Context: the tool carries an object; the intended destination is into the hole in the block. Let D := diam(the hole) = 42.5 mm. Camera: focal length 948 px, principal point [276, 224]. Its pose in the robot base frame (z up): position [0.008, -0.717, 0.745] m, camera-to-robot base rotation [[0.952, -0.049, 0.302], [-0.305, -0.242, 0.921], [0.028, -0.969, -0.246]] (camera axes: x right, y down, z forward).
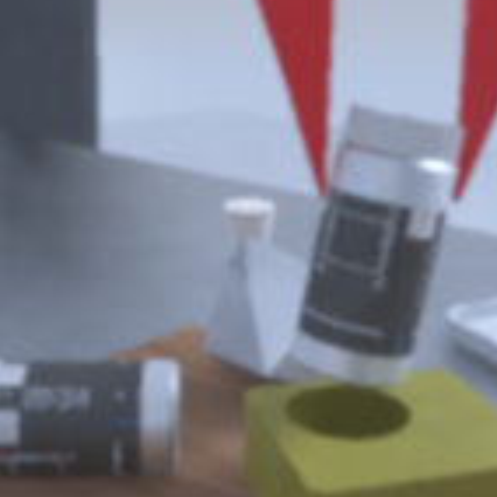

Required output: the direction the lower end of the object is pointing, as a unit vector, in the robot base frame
[-0.20, -0.03, -0.98]

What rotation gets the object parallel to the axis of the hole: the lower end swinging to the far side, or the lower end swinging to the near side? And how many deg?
6° to the far side

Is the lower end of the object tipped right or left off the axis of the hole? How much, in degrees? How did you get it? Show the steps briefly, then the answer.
Lower end at [347, 368]
50 mm back along its center line: [380, 226]
If it were straight, that would be at [354, 225]
The difference has a component of 26.4 px right
At about 3.07 px/mm, that's 26.4 / 3.07 = 8.6 mm
Its back end leans asin(8.6 / 50) = 10° that way, so its lower end points left
Final answer: 10° left

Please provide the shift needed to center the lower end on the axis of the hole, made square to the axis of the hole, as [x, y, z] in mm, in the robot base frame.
[-1.3, -5.1, 0.0]

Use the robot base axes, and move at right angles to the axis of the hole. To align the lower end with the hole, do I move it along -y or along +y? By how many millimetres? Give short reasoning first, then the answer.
Move right ≈ 0.8 mm, along [0.92, -0.39, 0.00]
Move to the far side ≈ -5.2 mm, along [0.39, 0.92, 0.00]
y: 0.8 × -0.39 + -5.2 × 0.92 = -5.1 mm
Final answer: 5.1 mm -y

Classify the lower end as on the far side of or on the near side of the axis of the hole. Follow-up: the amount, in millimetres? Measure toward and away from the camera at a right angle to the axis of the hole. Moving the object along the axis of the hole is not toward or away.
Hard to tell from this view: probably between 4.0 mm to the near side and 8.0 mm to the far side. A closer look or another angle would help.

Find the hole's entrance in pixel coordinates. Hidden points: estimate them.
[347, 410]

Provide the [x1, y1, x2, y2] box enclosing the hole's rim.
[285, 385, 411, 440]

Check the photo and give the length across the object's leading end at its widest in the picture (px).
106

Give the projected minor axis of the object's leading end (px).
30

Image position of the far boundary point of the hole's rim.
[348, 385]

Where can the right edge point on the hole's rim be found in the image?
[411, 415]

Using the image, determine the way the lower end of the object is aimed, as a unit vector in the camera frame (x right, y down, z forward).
[-0.21, 0.97, 0.15]

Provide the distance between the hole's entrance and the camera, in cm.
32.6 cm

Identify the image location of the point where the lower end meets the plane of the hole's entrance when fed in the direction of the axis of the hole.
[345, 404]
